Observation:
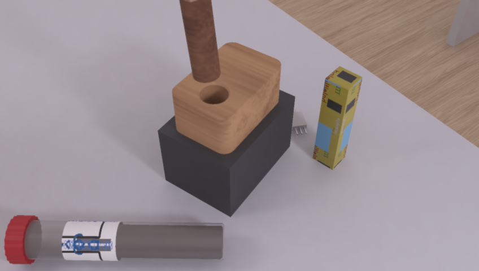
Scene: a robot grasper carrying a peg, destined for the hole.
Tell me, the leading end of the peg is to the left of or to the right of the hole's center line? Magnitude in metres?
left, 0.0036 m
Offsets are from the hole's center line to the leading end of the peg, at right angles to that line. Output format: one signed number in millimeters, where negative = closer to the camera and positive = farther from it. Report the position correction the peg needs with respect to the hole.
4.9
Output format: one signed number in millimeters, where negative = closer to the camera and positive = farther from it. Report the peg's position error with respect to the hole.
-4.9
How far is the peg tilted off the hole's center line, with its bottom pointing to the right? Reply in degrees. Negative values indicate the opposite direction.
+4.4
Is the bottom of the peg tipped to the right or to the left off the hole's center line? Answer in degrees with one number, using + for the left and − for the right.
-4.4
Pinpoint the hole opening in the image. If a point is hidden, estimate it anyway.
(213, 93)
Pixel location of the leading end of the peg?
(206, 74)
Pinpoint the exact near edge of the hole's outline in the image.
(214, 103)
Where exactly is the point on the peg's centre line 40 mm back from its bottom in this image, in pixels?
(197, 11)
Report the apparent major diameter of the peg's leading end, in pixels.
28 px
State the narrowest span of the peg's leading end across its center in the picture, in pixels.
17 px
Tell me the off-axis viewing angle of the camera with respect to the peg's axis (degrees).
52.8 degrees
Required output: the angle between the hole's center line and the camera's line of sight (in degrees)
48.6 degrees
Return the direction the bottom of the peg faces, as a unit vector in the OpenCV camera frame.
[0.08, 0.71, 0.70]
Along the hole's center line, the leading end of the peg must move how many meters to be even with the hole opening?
0.0189 m
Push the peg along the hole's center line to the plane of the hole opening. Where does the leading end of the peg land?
(208, 99)
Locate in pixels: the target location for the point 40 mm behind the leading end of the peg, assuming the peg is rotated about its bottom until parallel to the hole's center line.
(203, 12)
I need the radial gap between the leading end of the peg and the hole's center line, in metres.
0.0061 m
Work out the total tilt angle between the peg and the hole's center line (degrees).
4.8 degrees
